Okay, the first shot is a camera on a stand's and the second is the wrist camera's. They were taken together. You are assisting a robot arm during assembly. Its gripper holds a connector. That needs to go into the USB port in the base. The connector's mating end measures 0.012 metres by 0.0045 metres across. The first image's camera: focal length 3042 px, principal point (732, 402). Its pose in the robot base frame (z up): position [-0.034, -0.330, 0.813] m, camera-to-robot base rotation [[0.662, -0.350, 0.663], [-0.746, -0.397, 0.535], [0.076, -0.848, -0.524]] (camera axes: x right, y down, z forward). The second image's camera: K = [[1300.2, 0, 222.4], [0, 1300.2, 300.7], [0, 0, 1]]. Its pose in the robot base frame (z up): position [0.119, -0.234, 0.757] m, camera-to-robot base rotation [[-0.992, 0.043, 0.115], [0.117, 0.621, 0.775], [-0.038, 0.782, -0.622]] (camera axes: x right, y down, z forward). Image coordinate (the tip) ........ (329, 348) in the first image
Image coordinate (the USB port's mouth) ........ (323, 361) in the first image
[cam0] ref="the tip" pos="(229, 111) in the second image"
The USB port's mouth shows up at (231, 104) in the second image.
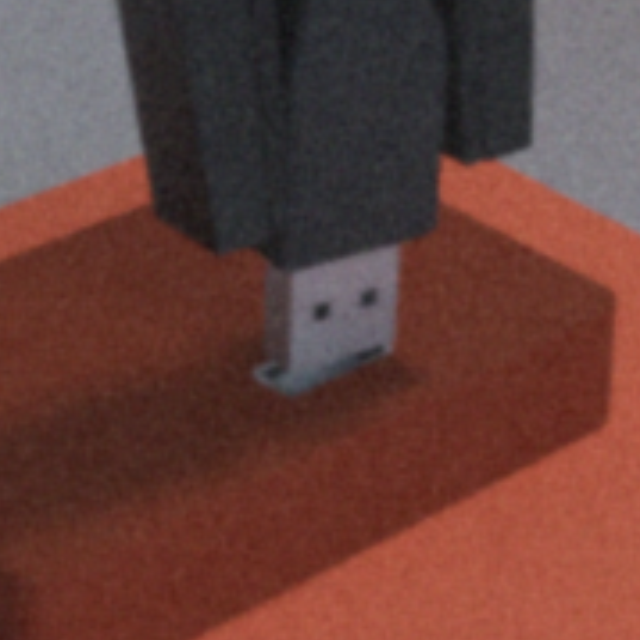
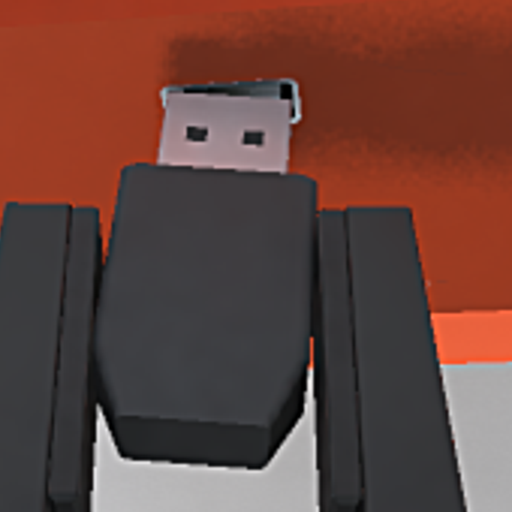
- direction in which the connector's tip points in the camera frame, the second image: [0.08, -0.79, 0.61]
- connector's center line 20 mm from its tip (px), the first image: (337, 154)
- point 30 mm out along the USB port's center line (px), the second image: (219, 351)
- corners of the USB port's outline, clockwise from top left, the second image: (165, 90), (291, 82), (295, 118), (173, 126)
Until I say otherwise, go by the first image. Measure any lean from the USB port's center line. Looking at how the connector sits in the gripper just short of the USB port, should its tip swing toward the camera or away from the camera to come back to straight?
Its tip should swing 2° away from the camera.
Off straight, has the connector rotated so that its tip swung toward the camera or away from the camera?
Toward the camera
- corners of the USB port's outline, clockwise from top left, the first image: (256, 373), (354, 329), (388, 348), (290, 394)
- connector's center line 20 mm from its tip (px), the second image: (211, 270)
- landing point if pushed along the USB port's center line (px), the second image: (230, 99)
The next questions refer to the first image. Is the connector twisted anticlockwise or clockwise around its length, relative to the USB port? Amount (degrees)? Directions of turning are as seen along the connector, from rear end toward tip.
8° clockwise
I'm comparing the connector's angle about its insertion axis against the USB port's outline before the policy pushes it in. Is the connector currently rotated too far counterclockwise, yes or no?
No.
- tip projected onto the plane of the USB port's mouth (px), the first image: (329, 364)
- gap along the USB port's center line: 1.7 mm
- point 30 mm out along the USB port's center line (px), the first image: (325, 71)
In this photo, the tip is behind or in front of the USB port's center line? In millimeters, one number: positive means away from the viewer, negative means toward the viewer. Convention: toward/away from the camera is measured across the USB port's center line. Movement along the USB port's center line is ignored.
-0.5
